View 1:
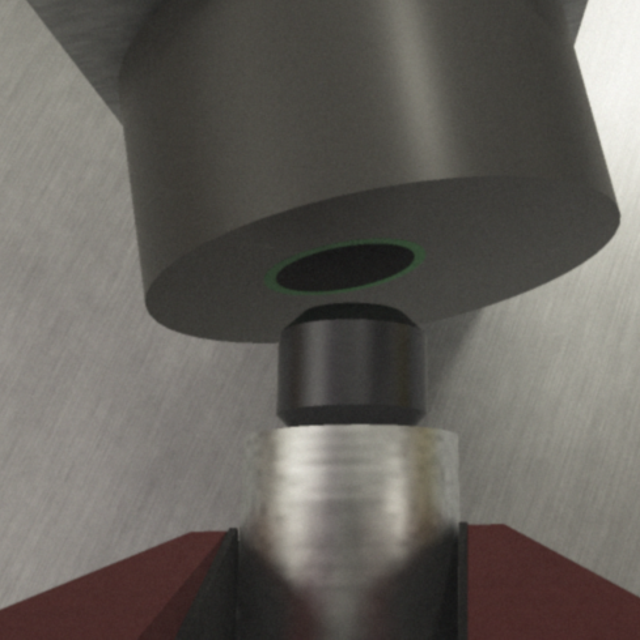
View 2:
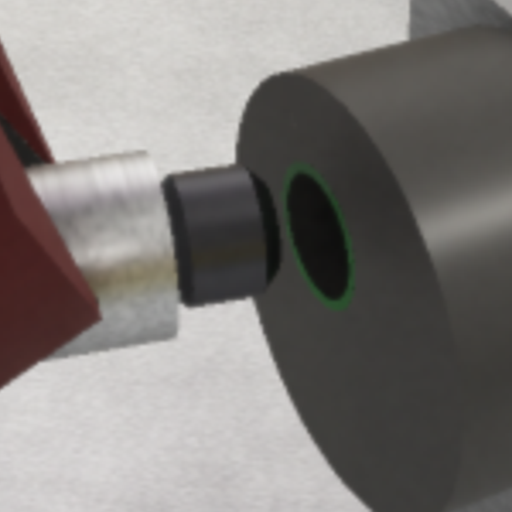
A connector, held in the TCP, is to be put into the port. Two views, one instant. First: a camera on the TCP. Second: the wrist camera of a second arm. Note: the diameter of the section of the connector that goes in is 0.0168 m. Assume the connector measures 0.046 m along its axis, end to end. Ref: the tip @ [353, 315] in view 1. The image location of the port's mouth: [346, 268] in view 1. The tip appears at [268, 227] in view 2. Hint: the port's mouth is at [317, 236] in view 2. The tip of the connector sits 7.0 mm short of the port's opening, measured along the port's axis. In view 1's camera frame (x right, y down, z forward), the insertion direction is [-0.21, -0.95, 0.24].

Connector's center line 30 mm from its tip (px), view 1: [350, 589]
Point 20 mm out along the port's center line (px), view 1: [376, 430]
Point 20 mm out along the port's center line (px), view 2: [173, 281]
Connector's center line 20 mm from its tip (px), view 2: [109, 252]
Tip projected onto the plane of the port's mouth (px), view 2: [318, 211]
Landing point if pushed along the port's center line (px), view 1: [343, 258]
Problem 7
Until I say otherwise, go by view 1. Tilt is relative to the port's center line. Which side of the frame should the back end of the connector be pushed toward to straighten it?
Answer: Right
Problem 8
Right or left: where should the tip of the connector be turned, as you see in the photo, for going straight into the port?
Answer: left
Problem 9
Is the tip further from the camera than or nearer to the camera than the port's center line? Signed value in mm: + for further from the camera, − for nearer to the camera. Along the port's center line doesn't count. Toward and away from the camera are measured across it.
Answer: -4.0
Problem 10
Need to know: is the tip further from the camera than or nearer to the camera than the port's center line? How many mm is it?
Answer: Nearer, 4.0 mm
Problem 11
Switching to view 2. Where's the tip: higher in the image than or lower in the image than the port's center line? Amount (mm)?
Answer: Higher, 3.0 mm
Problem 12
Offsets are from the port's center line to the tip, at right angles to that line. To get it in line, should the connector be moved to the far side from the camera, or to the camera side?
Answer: To the far side from the camera, 2.7 mm.
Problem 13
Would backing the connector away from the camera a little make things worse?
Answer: No
